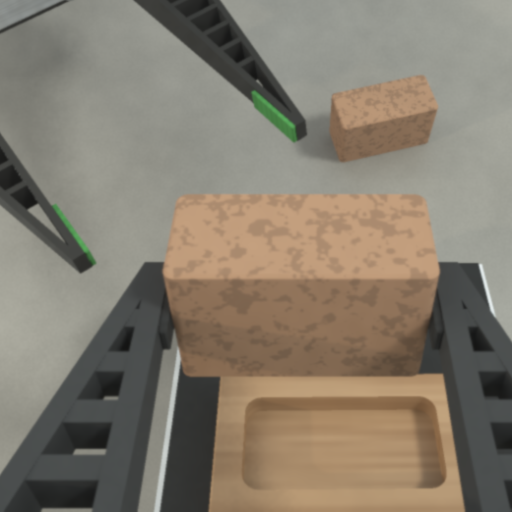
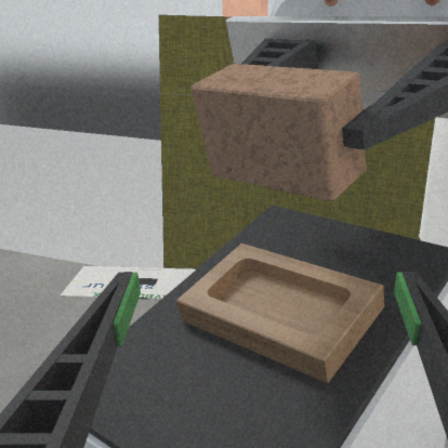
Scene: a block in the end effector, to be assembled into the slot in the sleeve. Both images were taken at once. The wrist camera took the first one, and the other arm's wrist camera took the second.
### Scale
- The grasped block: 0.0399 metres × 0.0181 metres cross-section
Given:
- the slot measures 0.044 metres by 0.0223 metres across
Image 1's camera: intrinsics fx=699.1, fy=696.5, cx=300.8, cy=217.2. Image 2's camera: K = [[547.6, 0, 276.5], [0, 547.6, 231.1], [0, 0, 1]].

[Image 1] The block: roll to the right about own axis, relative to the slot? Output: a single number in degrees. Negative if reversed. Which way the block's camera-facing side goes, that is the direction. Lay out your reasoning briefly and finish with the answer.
Across its leading end, its midline runs from (191, 334) to (411, 334)
Matched to the slot, that would run from (191, 335) to (411, 333)
So it's rolled about 0°
Answer: 0
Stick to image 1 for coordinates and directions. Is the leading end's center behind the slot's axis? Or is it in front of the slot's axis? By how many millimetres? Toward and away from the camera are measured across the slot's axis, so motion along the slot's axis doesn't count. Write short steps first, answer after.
Image 1: leading end at (301, 334), slot at (342, 440)
Image 2: leading end at (286, 172), slot at (276, 292)
Let g be the gap along the axis, d the offset away from image 1's camera, and s the offset to the right in image 1
s ≈ -9.0 mm
In image 1 it looks 17.1 mm out along the axis: 0.48 g + 0.88 d + 0.05 s = 17.1
In image 2 it looks 30.8 mm out along the axis: 0.77 g - 0.44 d + 0.46 s = 30.8
Solving: g = 43.3 mm, d = -3.7 mm
Answer: 3.7 mm in front
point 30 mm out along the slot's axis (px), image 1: (348, 362)
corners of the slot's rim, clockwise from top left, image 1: (245, 397), (434, 396), (449, 488), (240, 489)
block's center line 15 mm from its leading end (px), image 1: (301, 278)
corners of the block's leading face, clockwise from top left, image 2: (212, 175), (249, 149), (366, 169), (332, 202)
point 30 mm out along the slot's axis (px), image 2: (260, 212)
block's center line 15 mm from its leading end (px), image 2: (277, 120)
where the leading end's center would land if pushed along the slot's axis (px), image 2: (305, 294)
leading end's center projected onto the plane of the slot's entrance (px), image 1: (301, 453)
